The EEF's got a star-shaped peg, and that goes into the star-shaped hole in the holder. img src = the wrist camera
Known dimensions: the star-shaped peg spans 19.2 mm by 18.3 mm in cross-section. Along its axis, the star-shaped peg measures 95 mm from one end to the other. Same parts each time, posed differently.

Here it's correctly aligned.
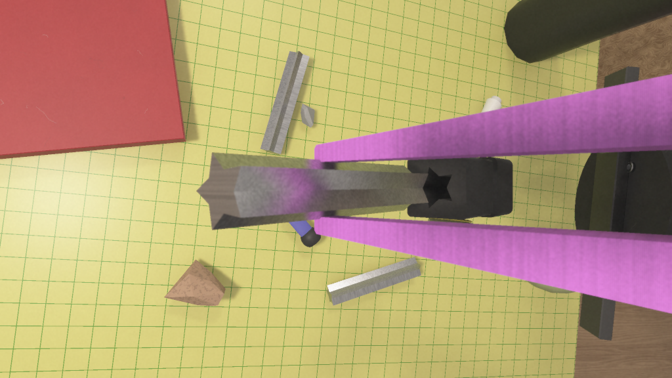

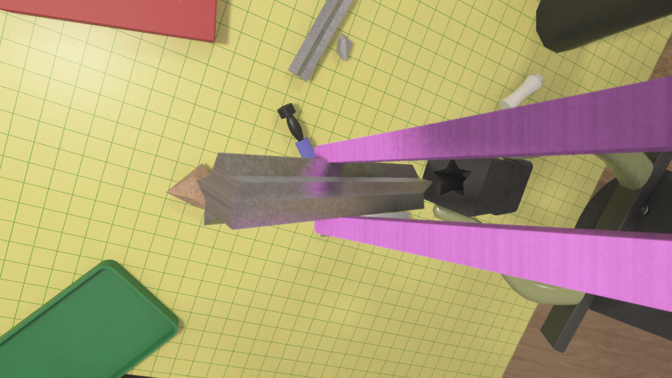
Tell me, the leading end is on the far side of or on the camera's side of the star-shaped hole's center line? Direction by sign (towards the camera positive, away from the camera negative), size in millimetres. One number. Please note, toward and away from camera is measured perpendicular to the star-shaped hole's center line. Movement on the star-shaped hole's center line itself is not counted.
-4.7
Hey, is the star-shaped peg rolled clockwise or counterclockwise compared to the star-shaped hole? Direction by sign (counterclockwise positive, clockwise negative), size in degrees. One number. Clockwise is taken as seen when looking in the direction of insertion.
0
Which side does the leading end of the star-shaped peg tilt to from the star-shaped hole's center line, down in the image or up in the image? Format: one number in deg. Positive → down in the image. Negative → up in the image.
0
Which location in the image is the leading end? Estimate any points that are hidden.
(412, 188)
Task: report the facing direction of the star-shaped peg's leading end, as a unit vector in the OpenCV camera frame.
[0.64, 0.00, 0.77]

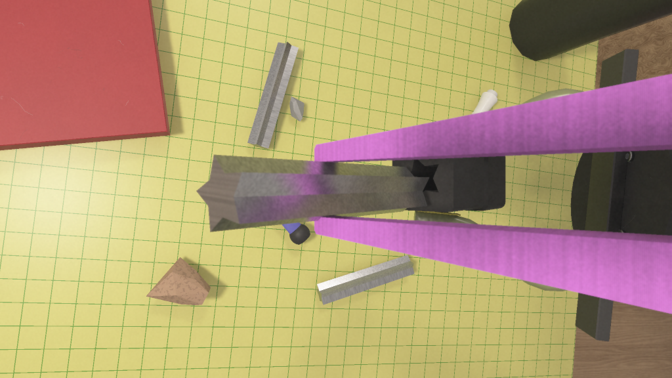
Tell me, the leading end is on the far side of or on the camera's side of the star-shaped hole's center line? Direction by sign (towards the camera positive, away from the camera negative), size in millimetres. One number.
-0.3
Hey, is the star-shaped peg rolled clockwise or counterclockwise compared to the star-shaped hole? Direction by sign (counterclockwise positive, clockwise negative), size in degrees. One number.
-5
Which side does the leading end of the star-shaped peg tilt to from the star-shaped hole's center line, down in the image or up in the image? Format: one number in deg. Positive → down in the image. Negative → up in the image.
0
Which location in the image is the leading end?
(410, 189)
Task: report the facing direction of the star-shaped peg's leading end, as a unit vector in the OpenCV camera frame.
[0.62, 0.00, 0.78]

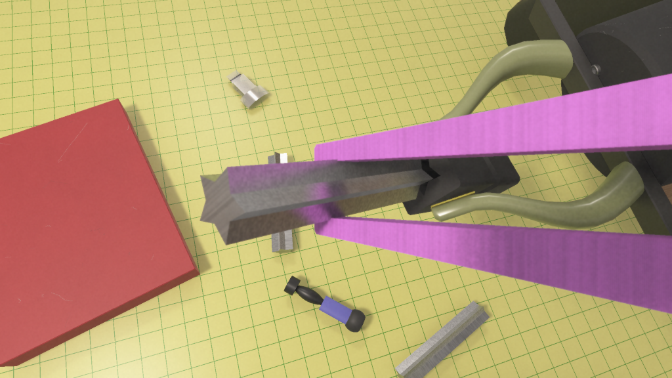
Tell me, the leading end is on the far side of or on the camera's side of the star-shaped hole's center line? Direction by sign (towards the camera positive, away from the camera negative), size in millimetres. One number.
2.3
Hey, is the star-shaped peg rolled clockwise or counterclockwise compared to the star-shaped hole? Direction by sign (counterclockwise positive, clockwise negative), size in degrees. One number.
-2
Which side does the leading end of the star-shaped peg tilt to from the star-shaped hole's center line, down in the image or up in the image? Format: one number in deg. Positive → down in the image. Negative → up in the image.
-3
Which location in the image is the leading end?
(411, 175)
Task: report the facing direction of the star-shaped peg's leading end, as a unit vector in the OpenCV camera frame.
[0.63, -0.09, 0.77]

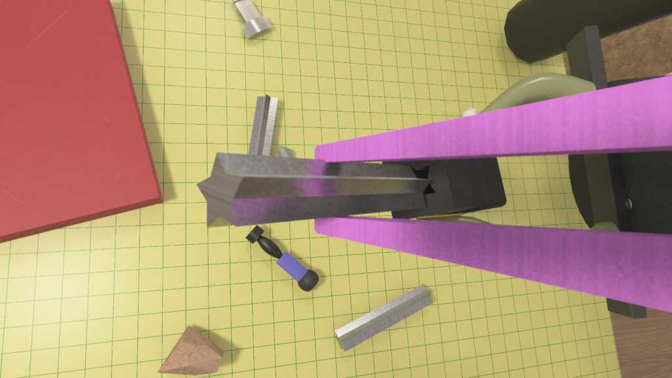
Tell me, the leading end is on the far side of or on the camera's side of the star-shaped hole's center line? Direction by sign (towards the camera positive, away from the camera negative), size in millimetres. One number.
0.5
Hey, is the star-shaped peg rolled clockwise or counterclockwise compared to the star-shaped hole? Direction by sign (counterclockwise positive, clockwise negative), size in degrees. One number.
-26
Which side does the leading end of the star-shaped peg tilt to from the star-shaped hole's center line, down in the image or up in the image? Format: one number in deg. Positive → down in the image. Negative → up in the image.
0
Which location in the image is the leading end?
(411, 189)
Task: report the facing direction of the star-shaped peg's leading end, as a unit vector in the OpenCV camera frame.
[0.63, 0.00, 0.78]

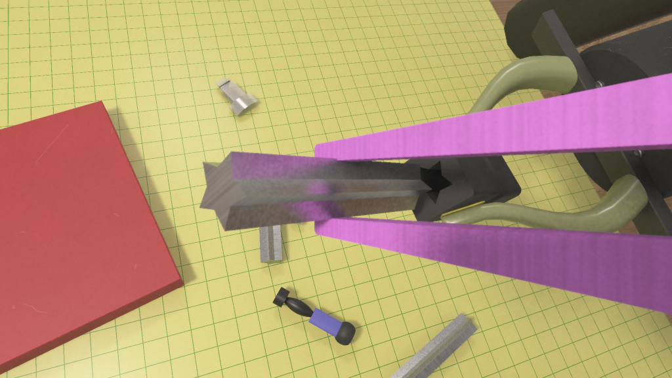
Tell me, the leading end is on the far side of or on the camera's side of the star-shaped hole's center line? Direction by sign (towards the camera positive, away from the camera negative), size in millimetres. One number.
-3.1
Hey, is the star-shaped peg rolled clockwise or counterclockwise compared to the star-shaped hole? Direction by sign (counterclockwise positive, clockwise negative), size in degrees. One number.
-1
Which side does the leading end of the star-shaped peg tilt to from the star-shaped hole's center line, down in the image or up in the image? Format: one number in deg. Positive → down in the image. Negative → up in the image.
0
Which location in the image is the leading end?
(410, 185)
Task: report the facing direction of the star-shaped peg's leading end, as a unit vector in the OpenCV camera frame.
[0.62, 0.00, 0.78]

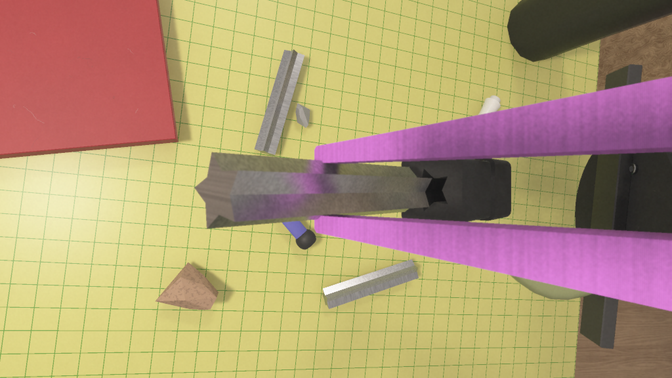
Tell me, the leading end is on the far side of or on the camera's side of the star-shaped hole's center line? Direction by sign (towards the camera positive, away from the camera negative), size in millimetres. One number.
0.0
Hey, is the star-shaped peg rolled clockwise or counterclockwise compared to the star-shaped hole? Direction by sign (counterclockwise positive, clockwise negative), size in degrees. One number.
-6
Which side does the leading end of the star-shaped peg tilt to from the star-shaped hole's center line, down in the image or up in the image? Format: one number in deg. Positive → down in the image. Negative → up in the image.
1
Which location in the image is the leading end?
(413, 190)
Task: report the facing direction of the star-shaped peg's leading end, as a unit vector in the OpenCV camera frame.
[0.64, 0.01, 0.76]

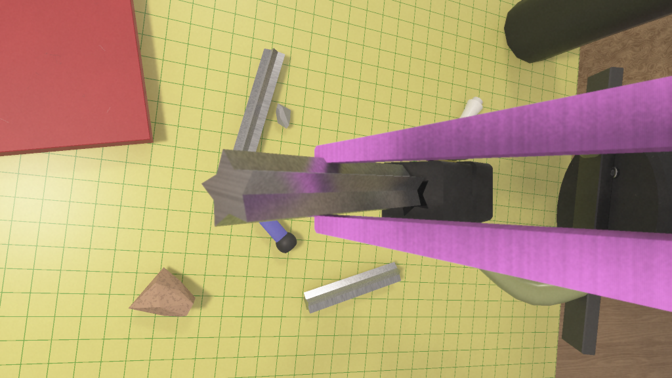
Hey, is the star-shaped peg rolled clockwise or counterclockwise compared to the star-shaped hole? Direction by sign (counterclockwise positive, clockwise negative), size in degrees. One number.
-9
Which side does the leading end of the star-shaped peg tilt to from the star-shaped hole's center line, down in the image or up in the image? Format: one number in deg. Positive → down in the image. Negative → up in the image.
0
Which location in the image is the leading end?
(405, 187)
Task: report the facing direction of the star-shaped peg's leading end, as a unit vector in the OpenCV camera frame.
[0.58, 0.00, 0.81]
